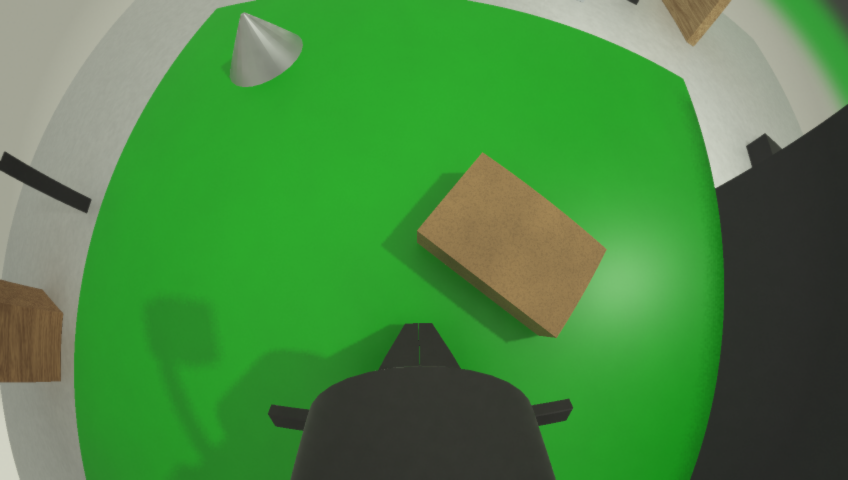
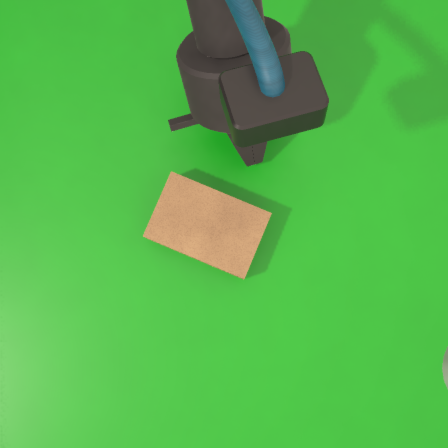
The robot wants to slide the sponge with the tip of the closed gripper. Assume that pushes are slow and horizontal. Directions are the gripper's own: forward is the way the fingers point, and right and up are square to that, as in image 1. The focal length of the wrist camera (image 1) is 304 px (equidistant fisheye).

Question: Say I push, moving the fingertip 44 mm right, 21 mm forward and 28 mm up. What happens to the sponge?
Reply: It slides along with almost no turn.
